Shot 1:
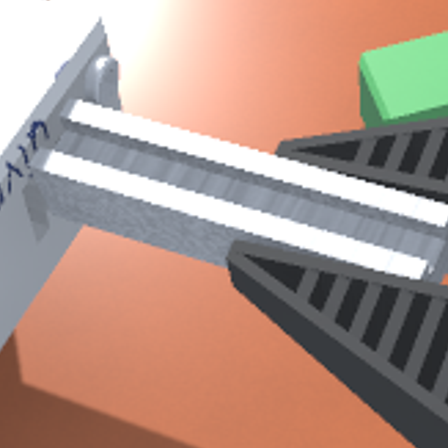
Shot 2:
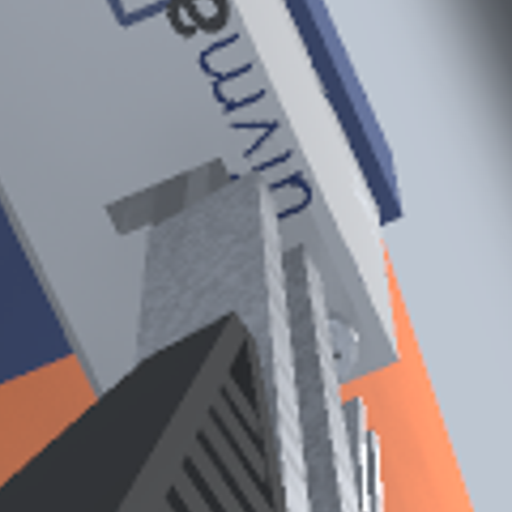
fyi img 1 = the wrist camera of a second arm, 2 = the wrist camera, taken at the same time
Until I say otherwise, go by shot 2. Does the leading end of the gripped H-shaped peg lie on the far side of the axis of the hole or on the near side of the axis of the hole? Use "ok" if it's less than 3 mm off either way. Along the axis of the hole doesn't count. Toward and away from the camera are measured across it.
ok
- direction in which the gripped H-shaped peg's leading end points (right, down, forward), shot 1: [-0.92, -0.27, 0.29]
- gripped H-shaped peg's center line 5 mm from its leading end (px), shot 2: [235, 278]
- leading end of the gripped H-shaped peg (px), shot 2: [234, 250]
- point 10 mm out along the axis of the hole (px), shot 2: [179, 297]
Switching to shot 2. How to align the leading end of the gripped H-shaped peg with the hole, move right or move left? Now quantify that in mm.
left, 4.2 mm
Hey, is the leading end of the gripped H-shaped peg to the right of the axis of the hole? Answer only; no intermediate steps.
yes
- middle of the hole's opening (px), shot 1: [52, 186]
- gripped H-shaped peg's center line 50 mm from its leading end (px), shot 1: [416, 261]
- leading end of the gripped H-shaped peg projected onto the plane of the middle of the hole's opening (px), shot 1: [57, 155]
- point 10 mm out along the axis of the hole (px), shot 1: [120, 209]
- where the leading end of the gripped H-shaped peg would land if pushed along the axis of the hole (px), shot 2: [234, 247]
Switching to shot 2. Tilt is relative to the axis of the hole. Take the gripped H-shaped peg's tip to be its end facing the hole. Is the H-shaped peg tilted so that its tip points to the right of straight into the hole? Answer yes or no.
no
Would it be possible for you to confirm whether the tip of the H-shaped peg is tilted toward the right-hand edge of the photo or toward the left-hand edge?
It is tilted toward the left-hand edge.
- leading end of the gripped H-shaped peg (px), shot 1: [61, 157]
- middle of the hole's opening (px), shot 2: [188, 236]
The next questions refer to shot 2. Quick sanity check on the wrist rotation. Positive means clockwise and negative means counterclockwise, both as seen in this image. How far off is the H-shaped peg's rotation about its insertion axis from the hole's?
-6°
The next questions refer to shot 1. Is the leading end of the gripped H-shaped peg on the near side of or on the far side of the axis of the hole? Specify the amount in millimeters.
near side, 1.4 mm
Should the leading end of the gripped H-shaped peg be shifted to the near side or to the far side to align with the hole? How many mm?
far side, 1.4 mm
